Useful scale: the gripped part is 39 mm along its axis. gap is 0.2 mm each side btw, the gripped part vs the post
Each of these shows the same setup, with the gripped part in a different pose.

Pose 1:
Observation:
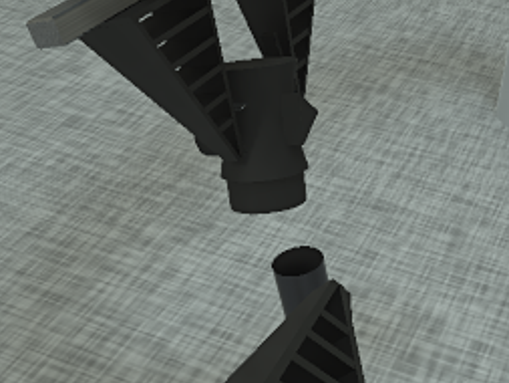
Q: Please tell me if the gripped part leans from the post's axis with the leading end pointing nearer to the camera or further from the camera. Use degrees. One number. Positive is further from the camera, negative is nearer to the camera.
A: -14.1

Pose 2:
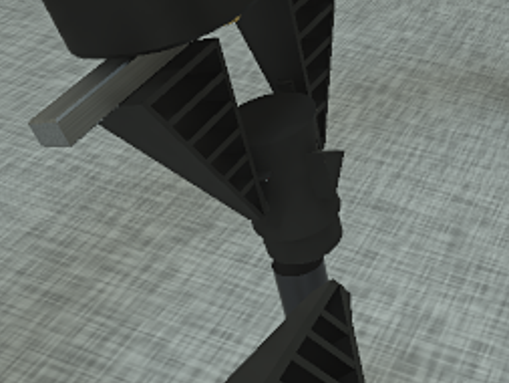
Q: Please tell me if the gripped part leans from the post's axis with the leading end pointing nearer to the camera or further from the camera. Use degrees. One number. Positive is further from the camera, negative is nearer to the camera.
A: +4.3

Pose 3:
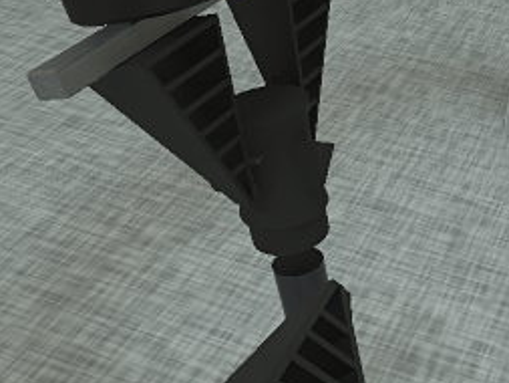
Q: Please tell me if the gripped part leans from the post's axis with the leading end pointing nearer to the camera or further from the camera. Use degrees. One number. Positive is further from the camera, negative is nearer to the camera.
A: 0.0

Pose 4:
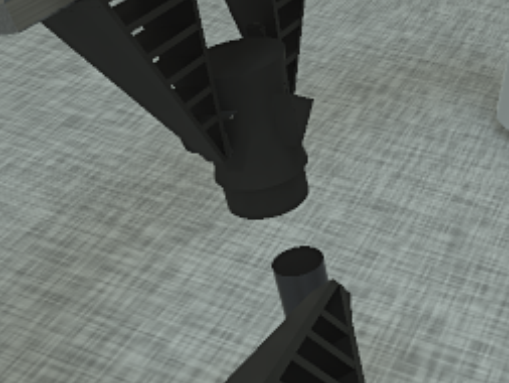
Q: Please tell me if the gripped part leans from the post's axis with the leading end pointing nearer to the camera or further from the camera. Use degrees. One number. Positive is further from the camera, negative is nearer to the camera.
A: -0.3

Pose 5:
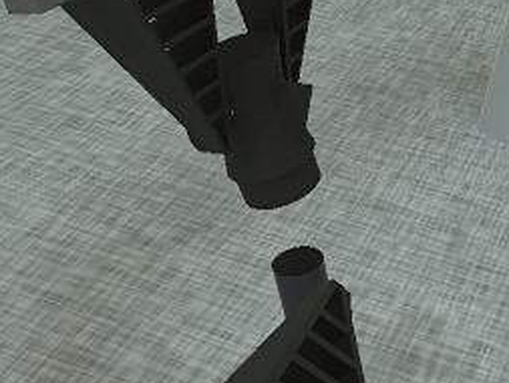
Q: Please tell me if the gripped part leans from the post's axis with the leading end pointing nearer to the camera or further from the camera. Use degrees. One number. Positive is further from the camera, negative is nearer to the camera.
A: -1.4

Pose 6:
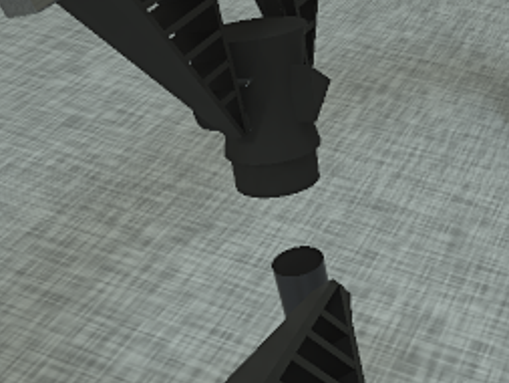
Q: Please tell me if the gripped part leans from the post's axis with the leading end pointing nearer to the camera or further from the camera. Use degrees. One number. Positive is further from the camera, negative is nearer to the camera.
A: -6.5
